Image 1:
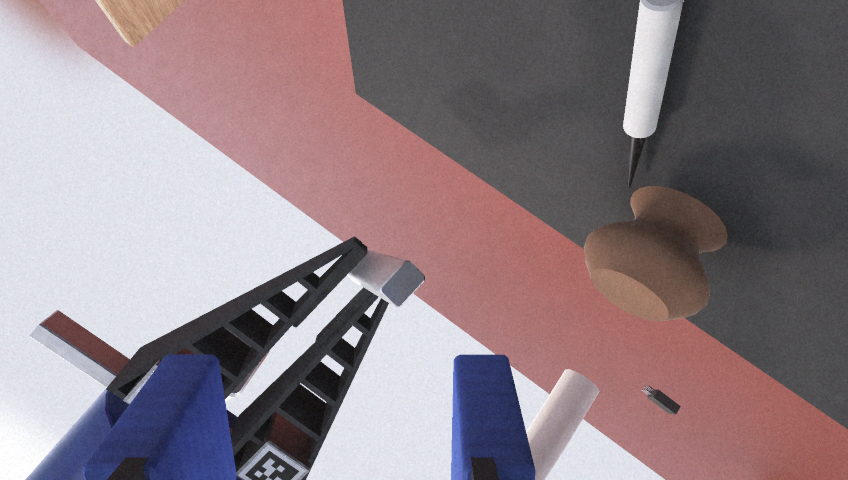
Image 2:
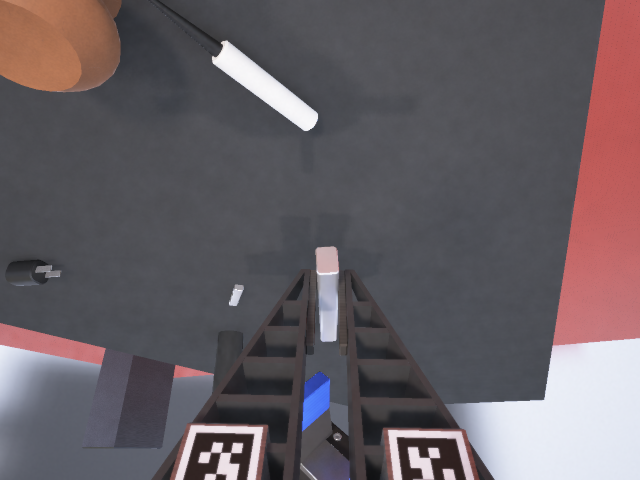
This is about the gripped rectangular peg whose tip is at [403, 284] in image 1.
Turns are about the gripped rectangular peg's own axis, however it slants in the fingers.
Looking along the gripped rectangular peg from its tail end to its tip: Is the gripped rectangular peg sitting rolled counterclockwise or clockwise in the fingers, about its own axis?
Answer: counterclockwise
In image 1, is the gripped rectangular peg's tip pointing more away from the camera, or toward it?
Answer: toward
